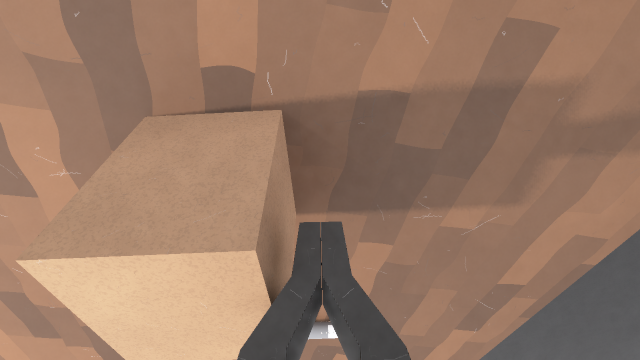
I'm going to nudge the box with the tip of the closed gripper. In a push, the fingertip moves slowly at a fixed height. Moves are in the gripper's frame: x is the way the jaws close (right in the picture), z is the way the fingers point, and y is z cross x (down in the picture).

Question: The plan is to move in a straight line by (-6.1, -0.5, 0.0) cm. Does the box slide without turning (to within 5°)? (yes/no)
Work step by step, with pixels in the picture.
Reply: The push goes from (320, 237) to (184, 233).
In the picture, it goes mostly left.
The center of mass is at (210, 228). Projected to the push's height, it's at (201, 252).
The push's line passes above the center of mass.
Pushing left, above the center of mass, turns it counterclockwise.
Answer: no

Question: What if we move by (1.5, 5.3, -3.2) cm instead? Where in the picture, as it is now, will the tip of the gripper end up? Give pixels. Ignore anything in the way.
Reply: (354, 359)

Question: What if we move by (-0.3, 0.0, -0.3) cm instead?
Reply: (315, 242)

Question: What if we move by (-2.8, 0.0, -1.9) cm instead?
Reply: (254, 274)

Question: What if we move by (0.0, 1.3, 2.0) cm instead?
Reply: (320, 223)
